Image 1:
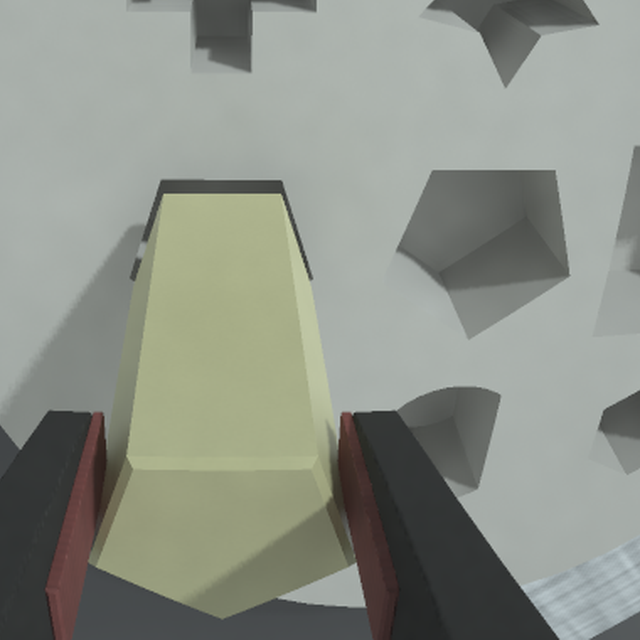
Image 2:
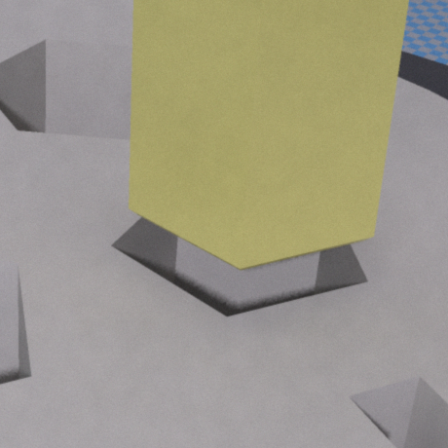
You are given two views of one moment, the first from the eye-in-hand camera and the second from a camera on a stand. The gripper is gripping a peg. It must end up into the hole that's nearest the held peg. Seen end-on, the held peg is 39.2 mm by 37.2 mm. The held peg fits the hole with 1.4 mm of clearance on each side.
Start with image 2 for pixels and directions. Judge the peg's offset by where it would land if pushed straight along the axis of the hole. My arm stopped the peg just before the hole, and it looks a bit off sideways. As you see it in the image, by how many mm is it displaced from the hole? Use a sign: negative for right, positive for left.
-1.1 mm
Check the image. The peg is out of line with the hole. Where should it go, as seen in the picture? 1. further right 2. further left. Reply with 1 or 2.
2
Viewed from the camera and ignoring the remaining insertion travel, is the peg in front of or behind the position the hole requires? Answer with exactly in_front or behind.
in_front
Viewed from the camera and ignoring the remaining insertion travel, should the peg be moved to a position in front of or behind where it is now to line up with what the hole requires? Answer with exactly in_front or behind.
behind
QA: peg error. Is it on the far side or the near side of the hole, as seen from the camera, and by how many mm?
Near side, 2.2 mm
